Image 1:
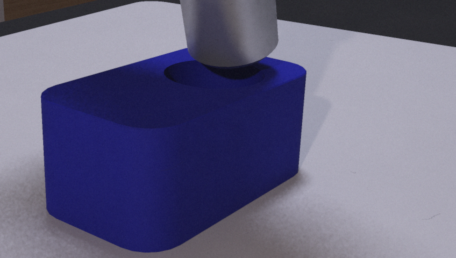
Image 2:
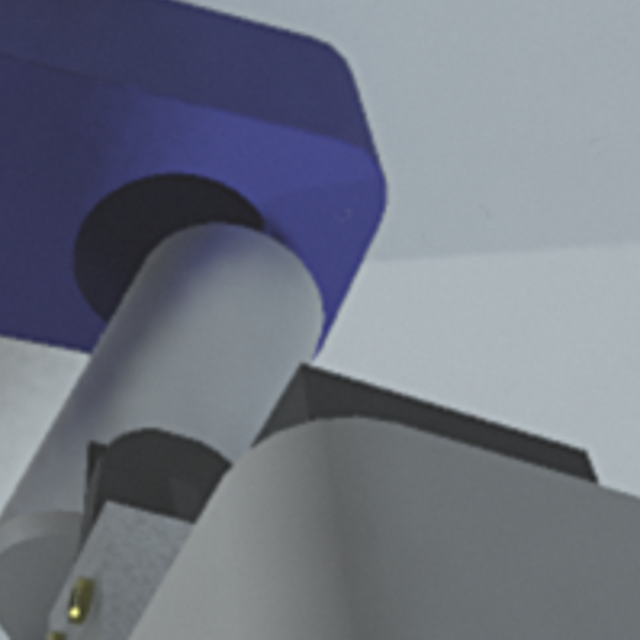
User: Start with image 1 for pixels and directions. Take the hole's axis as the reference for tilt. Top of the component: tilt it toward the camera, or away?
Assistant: Away
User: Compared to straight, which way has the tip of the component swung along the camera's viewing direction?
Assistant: Away from the camera
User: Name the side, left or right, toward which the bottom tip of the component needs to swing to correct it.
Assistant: left
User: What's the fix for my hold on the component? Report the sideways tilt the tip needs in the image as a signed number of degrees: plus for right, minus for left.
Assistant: -8°
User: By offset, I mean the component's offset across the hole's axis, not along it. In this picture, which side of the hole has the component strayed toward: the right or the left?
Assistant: It has strayed toward the right.
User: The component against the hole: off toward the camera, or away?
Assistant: away
